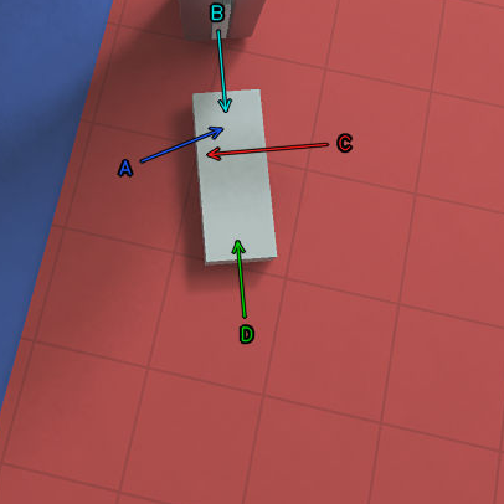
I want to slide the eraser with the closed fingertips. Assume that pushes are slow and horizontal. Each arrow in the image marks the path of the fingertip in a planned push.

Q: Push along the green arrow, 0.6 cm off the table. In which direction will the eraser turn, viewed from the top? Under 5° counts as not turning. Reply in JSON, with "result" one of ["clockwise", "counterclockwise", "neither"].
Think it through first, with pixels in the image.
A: The push goes from (244, 317) to (237, 242).
In the image, it goes mostly up.
The center of mass is at (232, 176).
The push's line passes through the center of mass.
Pushing up, through the center of mass, slides it with almost no turn.
Answer: {"result": "neither"}
